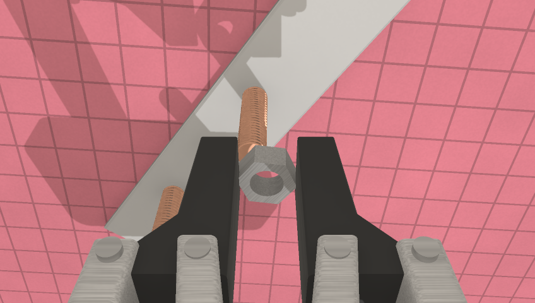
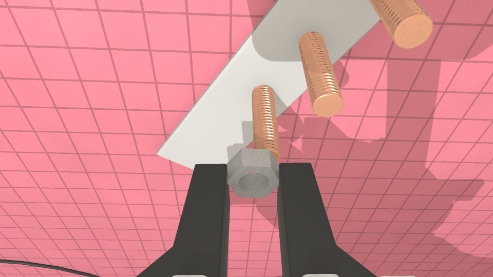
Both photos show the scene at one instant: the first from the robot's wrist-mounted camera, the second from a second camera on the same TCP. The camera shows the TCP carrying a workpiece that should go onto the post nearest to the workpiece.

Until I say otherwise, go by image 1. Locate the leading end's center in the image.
(267, 165)

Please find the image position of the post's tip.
(251, 155)

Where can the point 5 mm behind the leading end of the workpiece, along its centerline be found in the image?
(266, 178)

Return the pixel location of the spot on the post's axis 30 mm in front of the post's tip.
(245, 241)

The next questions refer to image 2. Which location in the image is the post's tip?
(267, 158)

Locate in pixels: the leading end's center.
(252, 164)

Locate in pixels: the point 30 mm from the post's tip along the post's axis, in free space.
(273, 259)

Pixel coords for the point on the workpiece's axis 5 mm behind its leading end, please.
(253, 177)

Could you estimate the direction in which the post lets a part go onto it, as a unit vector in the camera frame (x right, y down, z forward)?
[-0.01, -0.72, 0.69]

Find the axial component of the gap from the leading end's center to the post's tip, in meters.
0.003

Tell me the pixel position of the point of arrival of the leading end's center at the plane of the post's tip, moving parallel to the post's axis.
(252, 156)

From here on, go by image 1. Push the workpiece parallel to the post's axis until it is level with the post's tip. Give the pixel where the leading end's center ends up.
(267, 158)

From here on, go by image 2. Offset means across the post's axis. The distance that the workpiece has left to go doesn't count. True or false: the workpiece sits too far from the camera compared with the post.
False

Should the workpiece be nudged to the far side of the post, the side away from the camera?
Yes

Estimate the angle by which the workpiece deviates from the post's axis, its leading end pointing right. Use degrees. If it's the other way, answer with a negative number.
-1

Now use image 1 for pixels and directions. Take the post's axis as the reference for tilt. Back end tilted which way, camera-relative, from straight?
Away from the camera.
